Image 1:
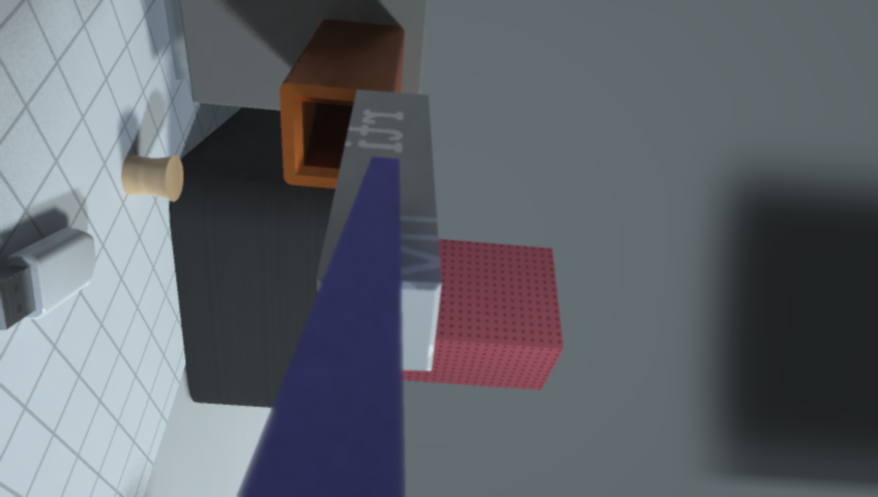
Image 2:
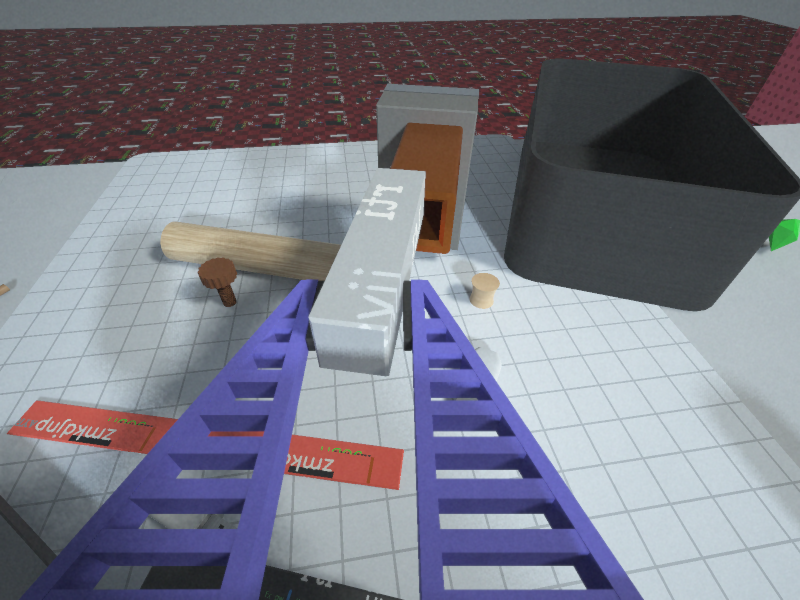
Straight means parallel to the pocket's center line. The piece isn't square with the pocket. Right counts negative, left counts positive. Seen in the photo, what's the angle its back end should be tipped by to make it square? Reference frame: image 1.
2°
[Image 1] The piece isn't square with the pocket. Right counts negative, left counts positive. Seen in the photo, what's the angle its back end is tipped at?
-2°
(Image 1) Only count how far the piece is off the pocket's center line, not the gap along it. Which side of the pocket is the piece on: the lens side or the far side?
the lens side
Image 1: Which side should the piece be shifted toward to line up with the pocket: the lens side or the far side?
the far side
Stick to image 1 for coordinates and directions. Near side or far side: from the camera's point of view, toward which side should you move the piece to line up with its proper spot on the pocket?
Far side
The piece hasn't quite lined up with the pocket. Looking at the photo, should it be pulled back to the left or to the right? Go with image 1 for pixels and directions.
It should be pulled back to the left.
